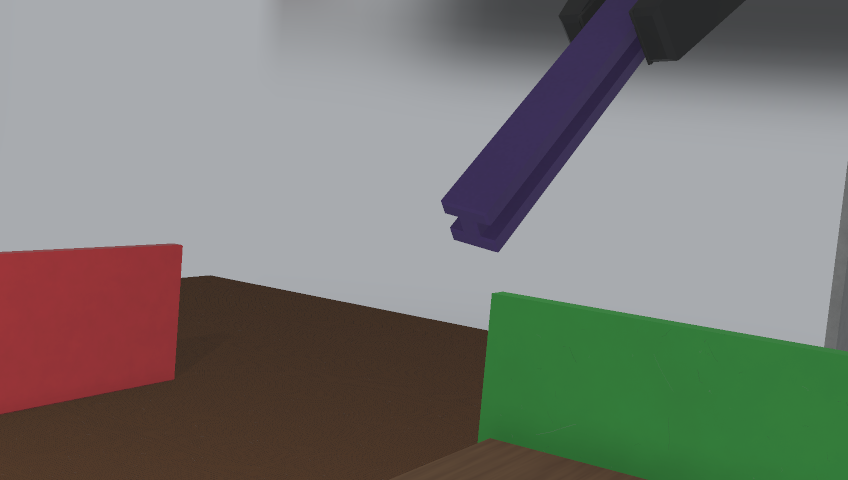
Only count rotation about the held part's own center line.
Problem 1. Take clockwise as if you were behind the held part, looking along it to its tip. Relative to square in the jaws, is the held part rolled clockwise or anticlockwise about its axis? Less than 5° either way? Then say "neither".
anticlockwise
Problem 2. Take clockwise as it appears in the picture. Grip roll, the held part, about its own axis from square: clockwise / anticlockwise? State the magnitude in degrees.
13.7° clockwise
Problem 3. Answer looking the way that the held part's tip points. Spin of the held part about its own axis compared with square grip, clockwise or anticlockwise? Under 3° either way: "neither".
anticlockwise
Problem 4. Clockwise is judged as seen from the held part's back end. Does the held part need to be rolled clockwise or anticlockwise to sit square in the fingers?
clockwise
